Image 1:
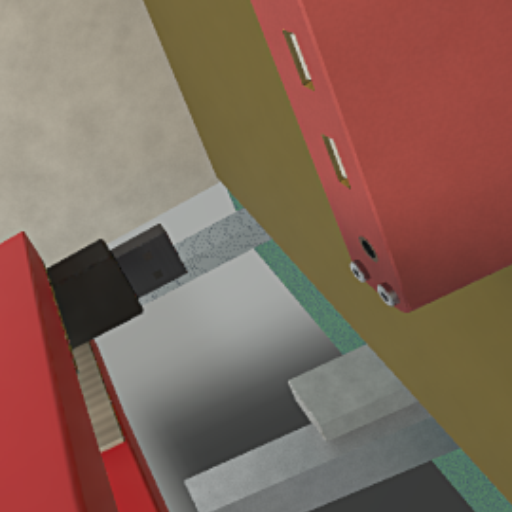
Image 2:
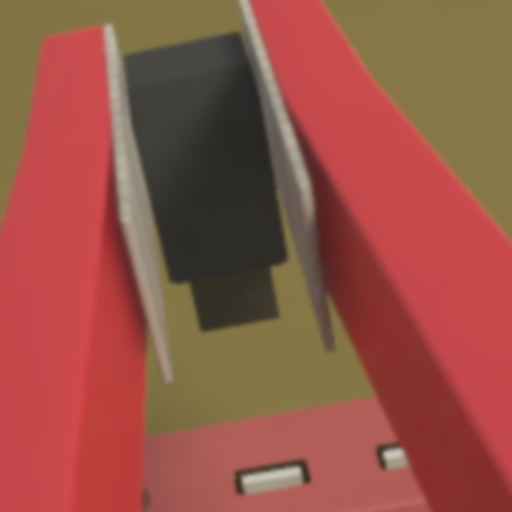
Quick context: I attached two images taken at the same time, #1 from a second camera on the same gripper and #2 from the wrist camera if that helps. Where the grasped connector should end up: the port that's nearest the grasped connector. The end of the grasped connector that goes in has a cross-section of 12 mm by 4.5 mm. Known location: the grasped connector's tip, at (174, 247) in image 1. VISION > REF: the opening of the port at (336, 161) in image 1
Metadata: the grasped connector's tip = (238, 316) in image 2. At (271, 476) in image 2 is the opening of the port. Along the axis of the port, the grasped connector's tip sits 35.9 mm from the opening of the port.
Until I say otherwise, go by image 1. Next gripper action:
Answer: It's lined up and straight, so push it straight in.
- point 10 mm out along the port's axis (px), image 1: (289, 186)
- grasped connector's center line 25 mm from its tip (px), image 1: (71, 302)
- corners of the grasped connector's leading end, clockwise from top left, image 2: (197, 312), (275, 298), (280, 319), (200, 334)
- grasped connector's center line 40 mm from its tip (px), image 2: (192, 95)
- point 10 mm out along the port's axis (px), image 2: (262, 434)
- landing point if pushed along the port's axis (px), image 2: (271, 476)
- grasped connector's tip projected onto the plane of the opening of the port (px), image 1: (336, 161)
